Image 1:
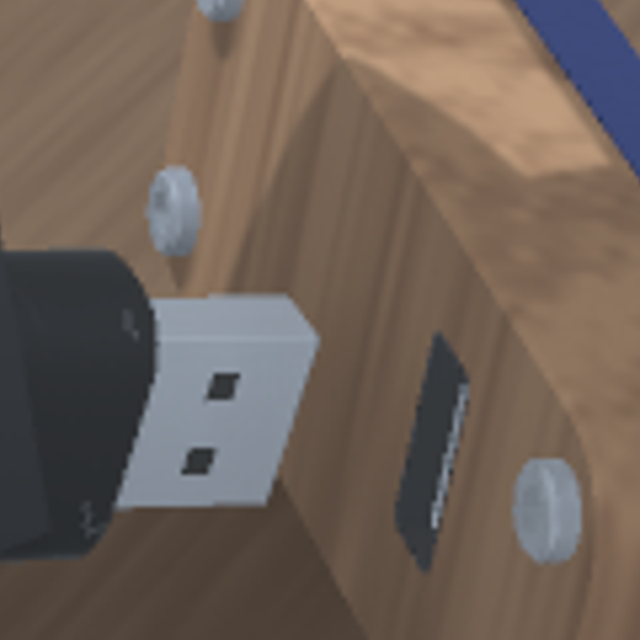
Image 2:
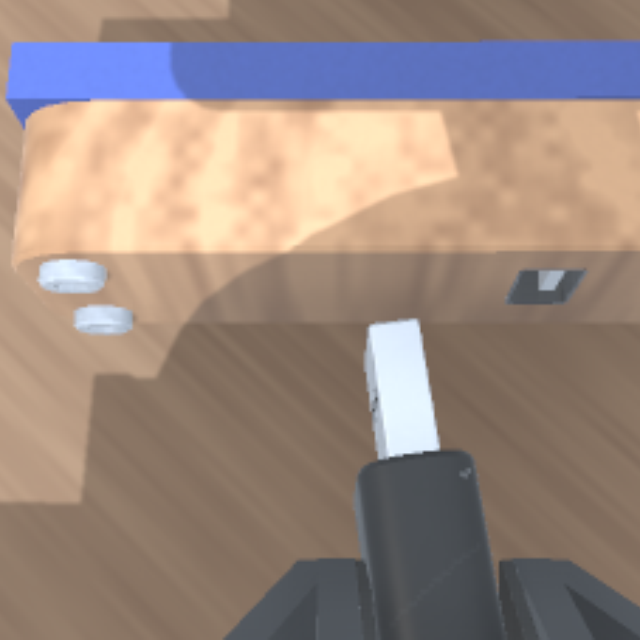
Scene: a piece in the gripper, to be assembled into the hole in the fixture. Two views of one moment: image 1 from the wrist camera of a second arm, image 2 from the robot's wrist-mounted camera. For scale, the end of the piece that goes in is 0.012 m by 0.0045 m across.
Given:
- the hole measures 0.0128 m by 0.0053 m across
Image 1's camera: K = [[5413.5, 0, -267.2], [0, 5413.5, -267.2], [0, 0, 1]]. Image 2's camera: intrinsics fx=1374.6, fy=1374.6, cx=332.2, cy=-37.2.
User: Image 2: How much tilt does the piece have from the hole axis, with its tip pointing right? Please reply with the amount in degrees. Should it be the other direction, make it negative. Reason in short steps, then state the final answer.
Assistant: Tip at (390, 340)
20 mm back along its center line: (426, 572)
If it were straight, that would be at (394, 576)
The difference has a component of 32.5 px right
At about 11.7 px/mm, that's 32.5 / 11.7 = 2.8 mm
Its rear end leans asin(2.8 / 20) = 8° that way, so its tip points left
Answer: -8
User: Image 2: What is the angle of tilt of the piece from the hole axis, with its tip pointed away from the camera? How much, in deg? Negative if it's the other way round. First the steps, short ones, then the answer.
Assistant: If it were straight, the piece would be seen about 79° from end-on
It's seen about 74° from end-on
Its rear end leans 79 - 74 = 5° closer to the camera, so its tip points farther from the camera
Answer: 5
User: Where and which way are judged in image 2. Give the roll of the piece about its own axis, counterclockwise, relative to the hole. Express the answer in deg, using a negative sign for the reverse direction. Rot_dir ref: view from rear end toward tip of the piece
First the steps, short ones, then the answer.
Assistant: Across its tip, its midline runs from (366, 343) to (414, 337)
Matched to the hole, that would run from (366, 343) to (414, 336)
So it's rolled about 1° clockwise
Answer: -1
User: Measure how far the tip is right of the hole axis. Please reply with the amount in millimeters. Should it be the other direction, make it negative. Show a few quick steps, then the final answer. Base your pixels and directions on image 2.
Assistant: Tip at (390, 340), hole at (544, 287)
Gap along the axis ≈ 3.5 mm
Pushed straight in, it lands at (389, 301)
Its miss has a component of 155.3 px left
Scale that way ≈ 10.94 px/mm
Offset = 155.3 / 10.94 = 14.2 mm
Answer: -14.2
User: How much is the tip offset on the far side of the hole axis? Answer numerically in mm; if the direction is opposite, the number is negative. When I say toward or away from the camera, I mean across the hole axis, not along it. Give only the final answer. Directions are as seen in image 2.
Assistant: 4.4
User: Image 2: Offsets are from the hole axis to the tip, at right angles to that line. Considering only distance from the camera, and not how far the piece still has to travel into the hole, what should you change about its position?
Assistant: Move it closer to the camera
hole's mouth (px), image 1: (432, 452)
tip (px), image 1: (279, 400)
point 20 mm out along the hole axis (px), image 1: (96, 461)
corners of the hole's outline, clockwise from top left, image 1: (437, 331), (469, 384), (426, 573), (395, 518)
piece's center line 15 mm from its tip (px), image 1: (53, 405)
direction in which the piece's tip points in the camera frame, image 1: [0.91, 0.03, 0.41]
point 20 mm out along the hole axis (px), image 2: (560, 527)
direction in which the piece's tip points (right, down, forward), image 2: [-0.13, -0.84, 0.52]
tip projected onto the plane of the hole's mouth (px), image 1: (335, 398)
